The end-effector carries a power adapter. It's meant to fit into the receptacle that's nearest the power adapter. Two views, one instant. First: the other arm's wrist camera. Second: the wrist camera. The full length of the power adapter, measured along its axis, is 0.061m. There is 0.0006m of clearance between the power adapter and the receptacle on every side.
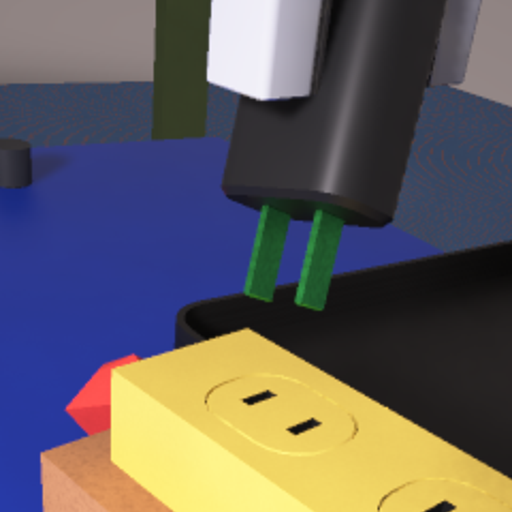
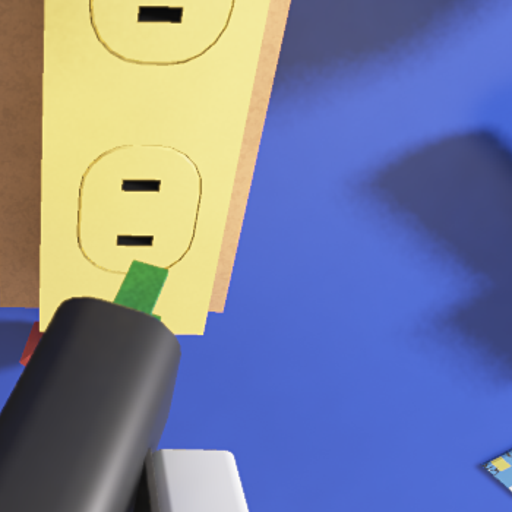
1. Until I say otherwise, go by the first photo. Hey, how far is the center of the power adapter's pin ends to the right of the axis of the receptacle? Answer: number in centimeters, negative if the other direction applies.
-0.24
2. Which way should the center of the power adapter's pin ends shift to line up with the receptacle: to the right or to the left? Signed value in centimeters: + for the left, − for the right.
-0.24
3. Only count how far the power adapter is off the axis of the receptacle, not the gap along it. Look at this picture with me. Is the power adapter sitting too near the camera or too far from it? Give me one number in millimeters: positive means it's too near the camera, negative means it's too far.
-2.1 mm
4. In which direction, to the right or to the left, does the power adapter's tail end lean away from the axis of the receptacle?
right
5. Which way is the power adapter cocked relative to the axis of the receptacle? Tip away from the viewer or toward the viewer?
toward
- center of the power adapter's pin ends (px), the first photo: [282, 303]
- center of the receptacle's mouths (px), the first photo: [281, 411]
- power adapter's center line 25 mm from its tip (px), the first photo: [314, 160]
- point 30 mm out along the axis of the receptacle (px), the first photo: [301, 261]
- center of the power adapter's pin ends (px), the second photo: [148, 290]
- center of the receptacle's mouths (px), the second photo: [137, 213]
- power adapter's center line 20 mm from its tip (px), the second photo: [109, 378]
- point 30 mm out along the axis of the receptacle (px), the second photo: [155, 306]
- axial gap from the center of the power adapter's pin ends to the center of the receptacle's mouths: 2.11 cm
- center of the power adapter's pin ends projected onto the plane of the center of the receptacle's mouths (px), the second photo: [136, 227]
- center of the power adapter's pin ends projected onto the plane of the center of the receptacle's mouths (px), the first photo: [269, 404]
